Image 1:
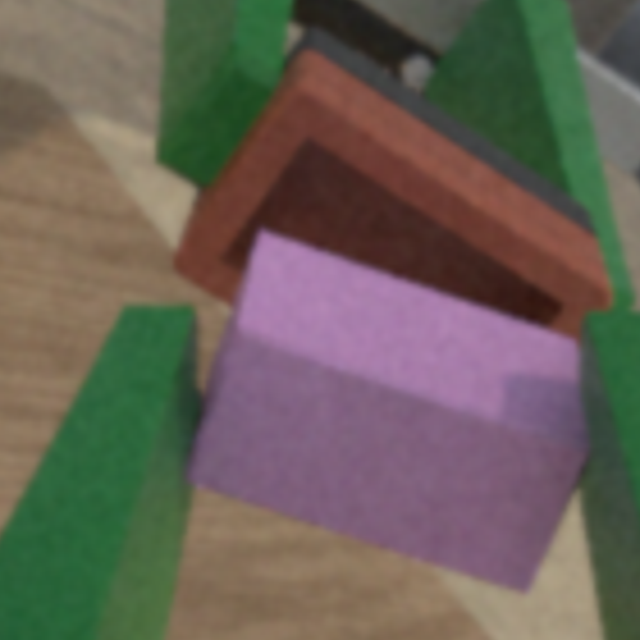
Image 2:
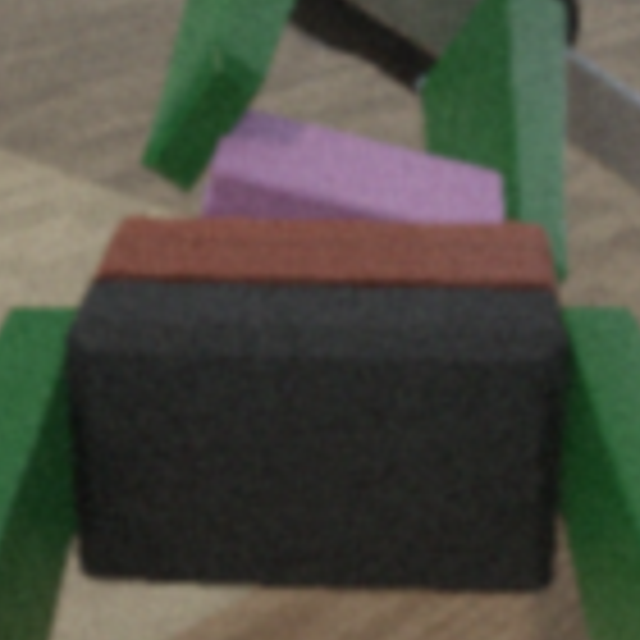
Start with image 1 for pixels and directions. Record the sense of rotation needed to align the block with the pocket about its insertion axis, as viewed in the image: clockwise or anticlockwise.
clockwise

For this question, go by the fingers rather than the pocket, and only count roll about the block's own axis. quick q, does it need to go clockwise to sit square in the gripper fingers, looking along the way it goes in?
no
